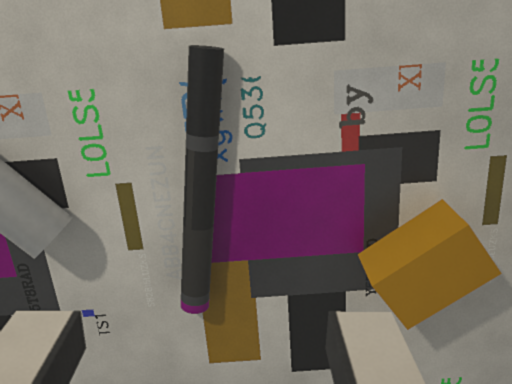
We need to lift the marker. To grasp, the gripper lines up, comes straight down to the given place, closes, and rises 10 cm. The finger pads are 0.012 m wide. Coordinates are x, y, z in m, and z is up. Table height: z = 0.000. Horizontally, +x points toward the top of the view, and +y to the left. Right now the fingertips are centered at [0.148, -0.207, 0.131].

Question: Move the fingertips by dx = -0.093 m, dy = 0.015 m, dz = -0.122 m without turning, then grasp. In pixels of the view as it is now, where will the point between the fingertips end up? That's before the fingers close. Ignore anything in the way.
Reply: [204, 325]

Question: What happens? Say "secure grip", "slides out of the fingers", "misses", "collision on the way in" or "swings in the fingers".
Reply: misses

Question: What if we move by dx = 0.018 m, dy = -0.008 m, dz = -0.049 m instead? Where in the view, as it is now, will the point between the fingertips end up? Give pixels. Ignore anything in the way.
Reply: [238, 194]

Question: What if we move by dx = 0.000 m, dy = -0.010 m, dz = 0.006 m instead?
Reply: [243, 345]
